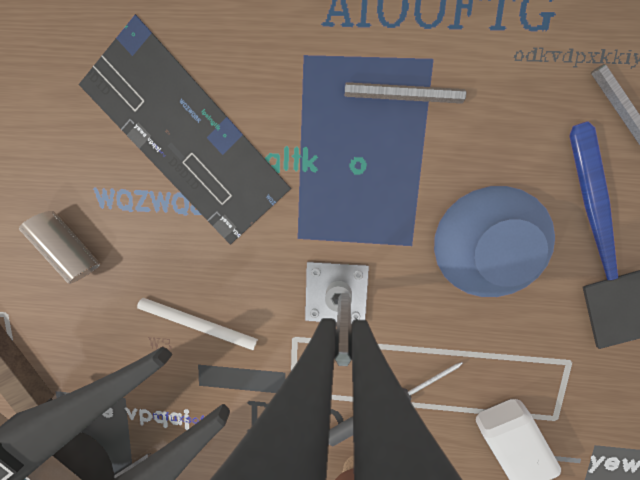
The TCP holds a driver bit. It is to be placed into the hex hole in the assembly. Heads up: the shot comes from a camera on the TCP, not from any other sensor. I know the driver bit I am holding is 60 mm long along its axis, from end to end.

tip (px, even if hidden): [344, 297]
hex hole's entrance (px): [338, 299]
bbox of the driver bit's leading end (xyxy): [339, 293, 349, 302]
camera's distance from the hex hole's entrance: 19.2 cm
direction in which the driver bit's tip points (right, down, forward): [0.08, -0.23, 0.97]
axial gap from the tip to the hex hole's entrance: 1.4 mm
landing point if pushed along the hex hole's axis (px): [344, 296]
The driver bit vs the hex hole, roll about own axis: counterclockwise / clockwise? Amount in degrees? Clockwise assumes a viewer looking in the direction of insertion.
2° counterclockwise
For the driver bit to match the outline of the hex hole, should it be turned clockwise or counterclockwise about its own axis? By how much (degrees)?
2° clockwise
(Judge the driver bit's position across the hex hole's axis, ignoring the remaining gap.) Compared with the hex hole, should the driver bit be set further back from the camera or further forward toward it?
Further back
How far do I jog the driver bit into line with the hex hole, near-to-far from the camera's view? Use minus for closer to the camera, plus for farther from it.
+1.9 mm
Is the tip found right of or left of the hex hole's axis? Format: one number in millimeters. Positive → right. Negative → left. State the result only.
3.3
